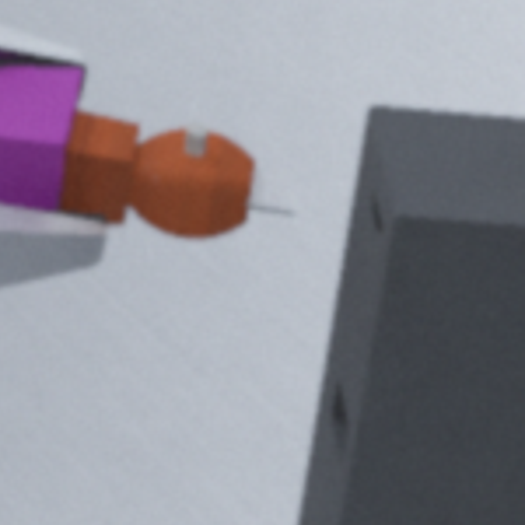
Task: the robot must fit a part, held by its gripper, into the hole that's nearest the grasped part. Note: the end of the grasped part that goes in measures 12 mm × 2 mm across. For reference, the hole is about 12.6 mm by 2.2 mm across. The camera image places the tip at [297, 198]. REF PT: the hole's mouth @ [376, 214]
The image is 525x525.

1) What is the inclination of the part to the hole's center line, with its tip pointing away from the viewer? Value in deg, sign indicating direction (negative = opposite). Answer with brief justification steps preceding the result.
If it were straight, the part would be seen about 81° from end-on
It's seen about 89° from end-on
Its tail end leans 89 - 81 = 8° away from the viewer, so its tip points toward the viewer
Final answer: -8
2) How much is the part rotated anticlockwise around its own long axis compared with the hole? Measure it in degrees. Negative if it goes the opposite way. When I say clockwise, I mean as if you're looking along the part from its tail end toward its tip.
0
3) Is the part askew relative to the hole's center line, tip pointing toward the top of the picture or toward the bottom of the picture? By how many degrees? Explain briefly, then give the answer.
Tip at [297, 198]
30 mm back along its center line: [88, 168]
If it were straight, that would be at [87, 181]
The difference has a component of 13.3 px toward the top of the picture
At about 7.08 px/mm, that's 13.3 / 7.08 = 1.9 mm
Its tail end leans asin(1.9 / 30) = 4° that way, so its tip points toward the bottom of the picture
Final answer: 4 degrees down
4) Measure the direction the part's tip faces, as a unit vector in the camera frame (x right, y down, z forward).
[0.99, 0.14, 0.02]
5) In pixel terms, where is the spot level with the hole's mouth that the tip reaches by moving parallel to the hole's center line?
[374, 204]
